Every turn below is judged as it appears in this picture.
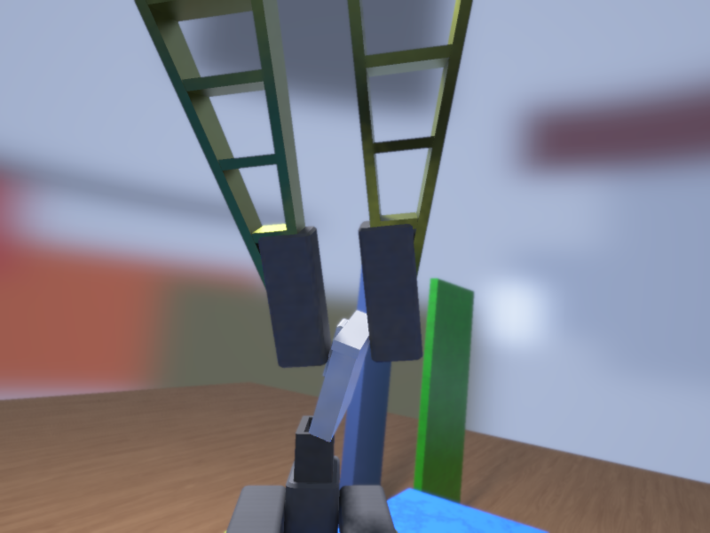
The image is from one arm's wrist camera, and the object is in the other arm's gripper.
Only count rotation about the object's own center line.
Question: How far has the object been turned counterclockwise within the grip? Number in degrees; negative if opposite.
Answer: -10.3
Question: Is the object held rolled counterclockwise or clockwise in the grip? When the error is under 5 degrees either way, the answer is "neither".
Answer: clockwise
